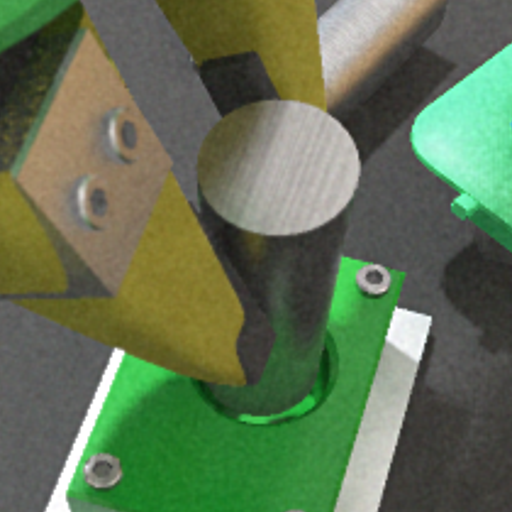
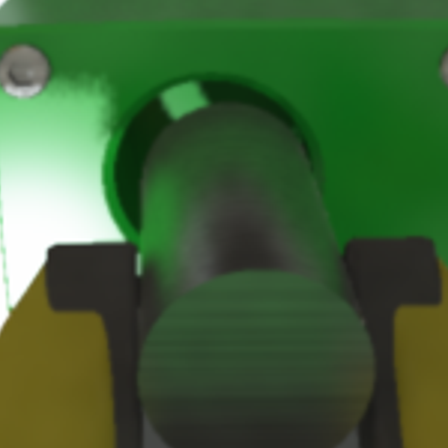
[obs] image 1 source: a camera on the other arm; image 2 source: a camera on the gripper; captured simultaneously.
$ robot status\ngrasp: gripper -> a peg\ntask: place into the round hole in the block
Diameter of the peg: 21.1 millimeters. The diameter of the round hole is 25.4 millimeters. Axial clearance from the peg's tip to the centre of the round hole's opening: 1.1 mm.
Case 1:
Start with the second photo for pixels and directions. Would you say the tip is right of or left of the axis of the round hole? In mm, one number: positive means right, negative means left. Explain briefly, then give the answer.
Tip at (226, 183), round hole at (212, 180)
Gap along the axis ≈ 1.1 mm
Pushed straight in, it lands at (226, 180)
Its miss has a component of 13.9 px right
Scale that way ≈ 7.96 px/mm
Offset = 13.9 / 7.96 = 1.7 mm
Answer: 1.7
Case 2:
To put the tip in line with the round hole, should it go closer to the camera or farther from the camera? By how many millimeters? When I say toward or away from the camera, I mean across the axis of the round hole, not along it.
0.1 mm farther
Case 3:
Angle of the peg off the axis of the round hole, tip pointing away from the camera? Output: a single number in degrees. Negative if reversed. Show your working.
If it were straight, the peg would be seen about 21° from end-on
It's seen about 21° from end-on
Its rear end leans 21 - 21 = 0°
Answer: 0
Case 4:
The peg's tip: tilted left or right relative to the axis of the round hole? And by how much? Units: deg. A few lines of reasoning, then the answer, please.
Tip at (226, 183)
30 mm back along its center line: (242, 285)
If it were straight, that would be at (219, 286)
The difference has a component of 22.9 px right
At about 9.78 px/mm, that's 22.9 / 9.78 = 2.3 mm
Its rear end leans asin(2.3 / 30) = 4° that way, so its tip points left
Answer: 4 deg left
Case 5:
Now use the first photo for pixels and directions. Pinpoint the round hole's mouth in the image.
(263, 360)
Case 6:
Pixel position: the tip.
(260, 364)
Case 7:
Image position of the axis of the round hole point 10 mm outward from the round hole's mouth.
(267, 326)
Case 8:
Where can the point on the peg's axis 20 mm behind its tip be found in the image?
(266, 299)
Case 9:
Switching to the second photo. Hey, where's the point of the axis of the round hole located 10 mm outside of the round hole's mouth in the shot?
(210, 209)
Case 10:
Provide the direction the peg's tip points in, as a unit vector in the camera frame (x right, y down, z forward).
[0.03, -0.46, 0.89]
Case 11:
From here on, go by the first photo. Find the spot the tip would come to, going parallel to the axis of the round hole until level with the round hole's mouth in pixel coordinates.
(260, 367)
